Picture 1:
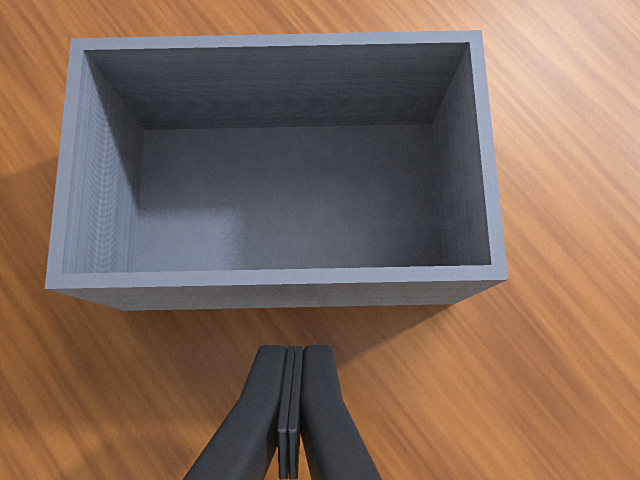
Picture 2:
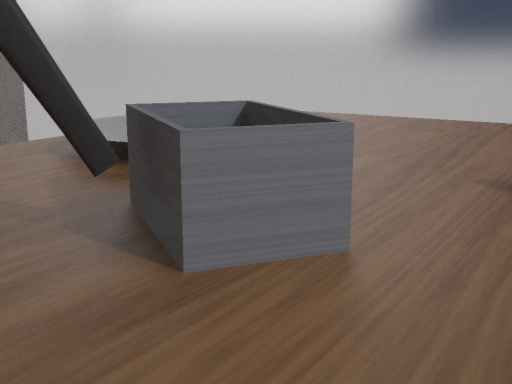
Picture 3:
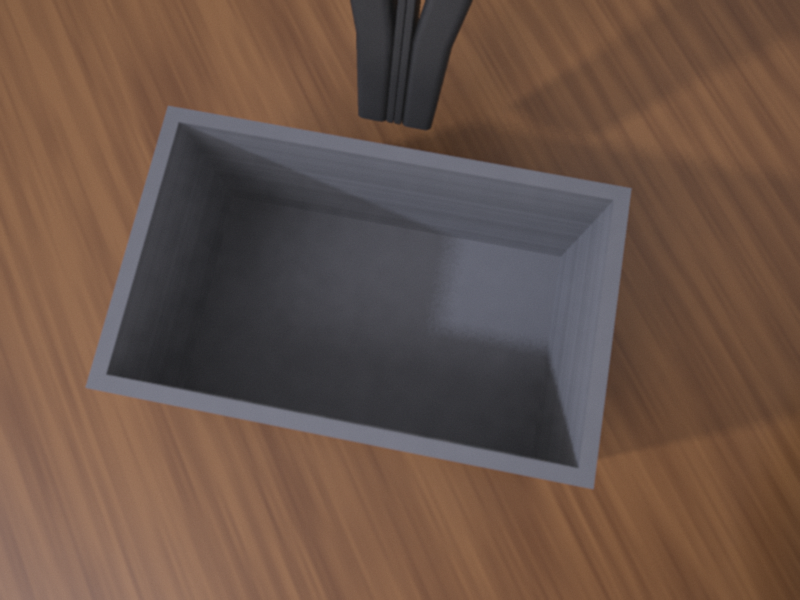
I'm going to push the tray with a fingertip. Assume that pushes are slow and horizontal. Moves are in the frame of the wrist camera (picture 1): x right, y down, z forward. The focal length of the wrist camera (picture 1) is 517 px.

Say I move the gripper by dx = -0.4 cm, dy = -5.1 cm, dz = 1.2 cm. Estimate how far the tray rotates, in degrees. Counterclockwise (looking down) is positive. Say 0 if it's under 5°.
0

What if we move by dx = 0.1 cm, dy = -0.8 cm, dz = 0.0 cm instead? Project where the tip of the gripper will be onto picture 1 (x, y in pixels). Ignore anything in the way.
(300, 338)
